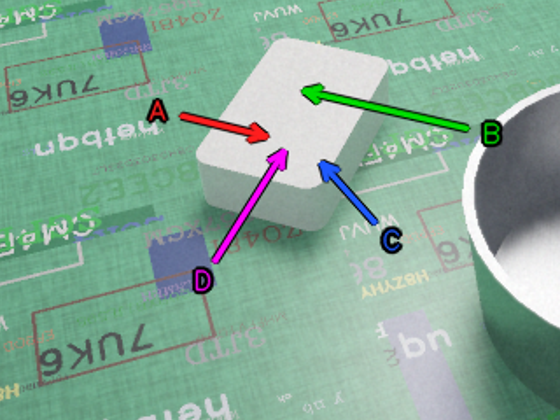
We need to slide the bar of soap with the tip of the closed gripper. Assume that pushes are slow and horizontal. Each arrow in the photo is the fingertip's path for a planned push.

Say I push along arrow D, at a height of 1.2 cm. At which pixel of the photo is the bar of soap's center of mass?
[298, 129]

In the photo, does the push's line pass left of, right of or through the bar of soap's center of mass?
Through it

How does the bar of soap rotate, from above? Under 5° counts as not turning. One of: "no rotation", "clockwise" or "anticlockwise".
no rotation
